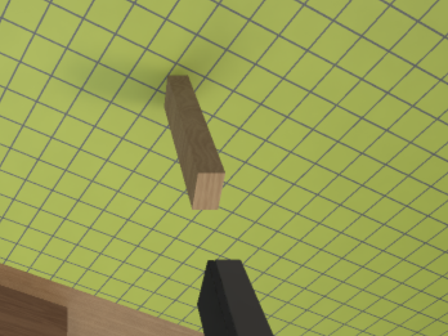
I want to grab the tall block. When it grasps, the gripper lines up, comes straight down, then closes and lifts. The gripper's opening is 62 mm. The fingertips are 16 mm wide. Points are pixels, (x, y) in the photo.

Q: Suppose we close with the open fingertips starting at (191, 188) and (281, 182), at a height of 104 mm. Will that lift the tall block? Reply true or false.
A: false
